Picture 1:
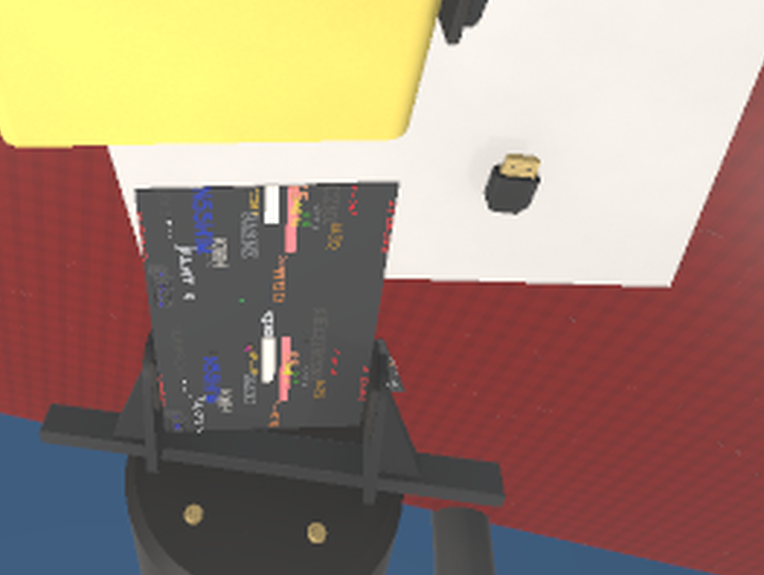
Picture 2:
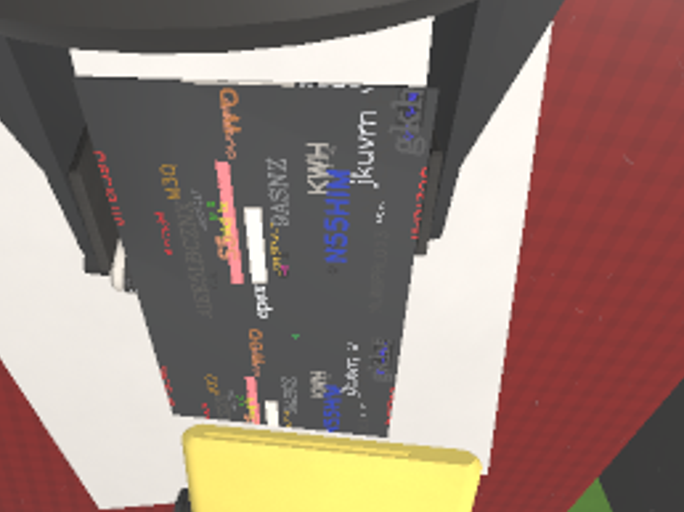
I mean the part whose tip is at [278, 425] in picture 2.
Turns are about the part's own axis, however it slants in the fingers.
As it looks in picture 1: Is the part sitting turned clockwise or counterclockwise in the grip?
counterclockwise
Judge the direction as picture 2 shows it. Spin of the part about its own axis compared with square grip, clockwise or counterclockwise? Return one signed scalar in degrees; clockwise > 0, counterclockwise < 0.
10
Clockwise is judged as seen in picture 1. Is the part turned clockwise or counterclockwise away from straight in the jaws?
counterclockwise
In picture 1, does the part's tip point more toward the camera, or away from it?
toward
